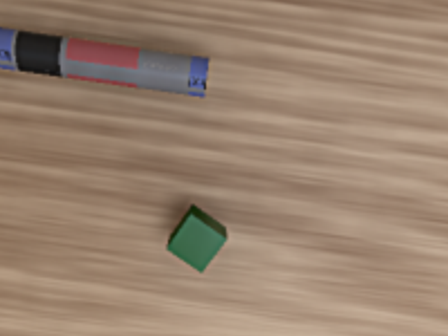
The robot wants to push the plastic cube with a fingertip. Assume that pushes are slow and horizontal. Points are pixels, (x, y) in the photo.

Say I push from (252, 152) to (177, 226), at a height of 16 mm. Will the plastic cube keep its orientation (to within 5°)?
No
